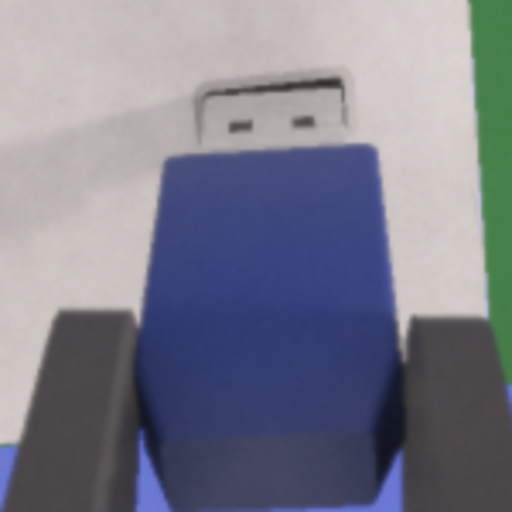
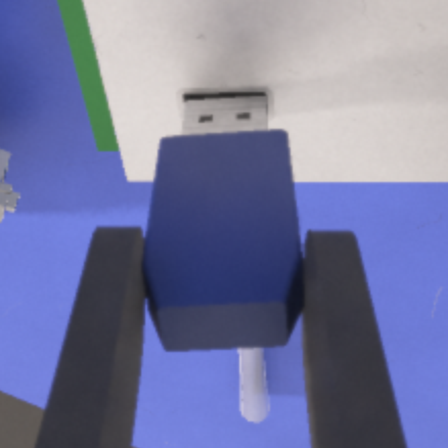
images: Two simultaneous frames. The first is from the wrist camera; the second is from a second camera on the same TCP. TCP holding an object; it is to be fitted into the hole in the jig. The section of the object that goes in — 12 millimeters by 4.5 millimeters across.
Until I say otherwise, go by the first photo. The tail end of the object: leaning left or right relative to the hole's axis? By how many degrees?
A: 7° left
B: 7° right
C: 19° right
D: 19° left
A
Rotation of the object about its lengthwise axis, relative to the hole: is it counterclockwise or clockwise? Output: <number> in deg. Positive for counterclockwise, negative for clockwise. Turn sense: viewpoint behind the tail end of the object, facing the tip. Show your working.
Across its tip, its midline runs from (207, 117) to (342, 108)
Matched to the hole, that would run from (207, 118) to (342, 108)
So it's rolled about 0°
=> 0
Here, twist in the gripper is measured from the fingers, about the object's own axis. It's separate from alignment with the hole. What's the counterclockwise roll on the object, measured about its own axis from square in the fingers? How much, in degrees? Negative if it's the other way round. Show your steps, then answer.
Across its tip, its midline runs from (207, 117) to (342, 108)
Square in the fingers, that would run from (206, 112) to (342, 114)
So it's rolled about 5° counterclockwise
=> 5
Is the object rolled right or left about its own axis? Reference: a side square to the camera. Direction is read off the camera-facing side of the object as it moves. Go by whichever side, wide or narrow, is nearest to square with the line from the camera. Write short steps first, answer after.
Across its tip, its midline runs from (207, 117) to (342, 108)
Square to the camera, that would run from (206, 112) to (342, 114)
So it's rolled about 5° left
=> Left
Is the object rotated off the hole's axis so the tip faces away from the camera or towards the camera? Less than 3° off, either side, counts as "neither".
Towards
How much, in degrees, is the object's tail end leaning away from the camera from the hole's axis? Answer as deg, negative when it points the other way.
11
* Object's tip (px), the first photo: (274, 113)
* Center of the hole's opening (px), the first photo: (275, 110)
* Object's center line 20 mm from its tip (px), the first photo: (272, 248)
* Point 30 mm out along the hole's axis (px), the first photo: (310, 250)
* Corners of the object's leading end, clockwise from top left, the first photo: (204, 95), (341, 86), (344, 130), (209, 139)
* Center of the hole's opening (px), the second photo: (225, 105)
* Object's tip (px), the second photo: (226, 110)
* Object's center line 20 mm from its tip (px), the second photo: (225, 191)
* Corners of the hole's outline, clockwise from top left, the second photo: (181, 92), (266, 91), (268, 117), (186, 117)
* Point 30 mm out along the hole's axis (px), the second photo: (202, 272)
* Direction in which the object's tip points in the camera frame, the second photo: [0.02, -0.43, 0.90]
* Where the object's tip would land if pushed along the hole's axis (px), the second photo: (226, 105)
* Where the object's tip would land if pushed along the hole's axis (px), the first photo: (273, 109)
